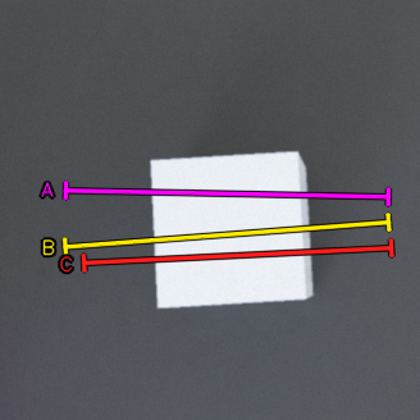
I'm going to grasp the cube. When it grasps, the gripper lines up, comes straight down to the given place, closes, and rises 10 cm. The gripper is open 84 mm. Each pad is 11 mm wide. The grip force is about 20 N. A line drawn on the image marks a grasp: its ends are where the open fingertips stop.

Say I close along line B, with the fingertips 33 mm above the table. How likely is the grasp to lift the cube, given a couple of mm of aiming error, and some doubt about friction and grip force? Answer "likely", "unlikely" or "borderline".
likely
